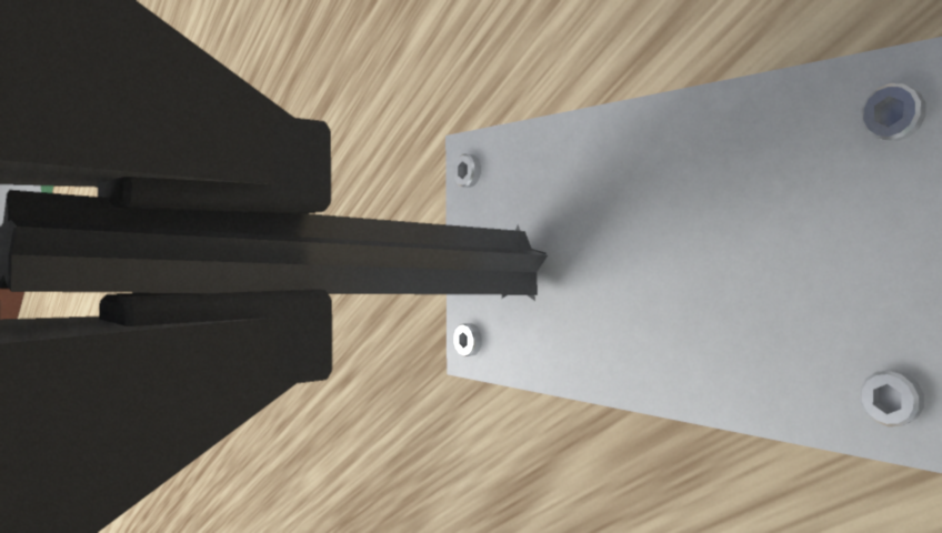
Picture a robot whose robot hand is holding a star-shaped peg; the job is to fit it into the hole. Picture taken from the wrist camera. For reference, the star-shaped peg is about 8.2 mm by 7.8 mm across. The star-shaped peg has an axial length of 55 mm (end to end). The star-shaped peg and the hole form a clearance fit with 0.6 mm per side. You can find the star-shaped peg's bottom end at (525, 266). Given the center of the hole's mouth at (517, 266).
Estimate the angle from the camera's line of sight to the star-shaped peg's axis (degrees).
46°

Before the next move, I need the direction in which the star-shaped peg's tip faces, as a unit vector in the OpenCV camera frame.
[0.77, 0.03, 0.64]

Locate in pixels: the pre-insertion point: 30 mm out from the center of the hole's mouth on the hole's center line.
(303, 270)

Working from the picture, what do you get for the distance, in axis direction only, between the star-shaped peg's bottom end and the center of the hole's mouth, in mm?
1.5 mm

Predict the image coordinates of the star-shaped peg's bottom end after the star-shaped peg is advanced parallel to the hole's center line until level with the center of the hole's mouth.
(533, 265)

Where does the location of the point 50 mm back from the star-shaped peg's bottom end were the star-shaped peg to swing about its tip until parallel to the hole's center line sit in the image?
(80, 275)

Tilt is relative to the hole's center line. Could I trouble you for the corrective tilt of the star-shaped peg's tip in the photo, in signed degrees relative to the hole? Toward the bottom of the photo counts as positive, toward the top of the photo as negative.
-3°

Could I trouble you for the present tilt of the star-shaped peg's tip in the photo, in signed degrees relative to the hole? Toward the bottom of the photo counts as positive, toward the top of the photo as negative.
+3°

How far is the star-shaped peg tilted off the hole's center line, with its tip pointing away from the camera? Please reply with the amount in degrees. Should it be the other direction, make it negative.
0

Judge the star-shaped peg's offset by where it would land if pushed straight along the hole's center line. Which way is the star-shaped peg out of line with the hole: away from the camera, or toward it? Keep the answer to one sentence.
It is out of line toward the camera.

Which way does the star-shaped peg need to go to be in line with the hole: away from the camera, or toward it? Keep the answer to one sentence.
It needs to go away from the camera.

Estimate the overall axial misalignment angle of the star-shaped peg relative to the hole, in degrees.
3°
